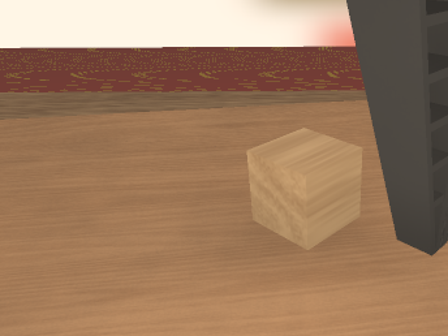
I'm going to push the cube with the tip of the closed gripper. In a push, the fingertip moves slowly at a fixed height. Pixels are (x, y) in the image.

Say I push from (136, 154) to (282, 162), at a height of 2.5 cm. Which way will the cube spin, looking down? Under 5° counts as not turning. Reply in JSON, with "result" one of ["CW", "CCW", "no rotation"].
{"result": "CCW"}
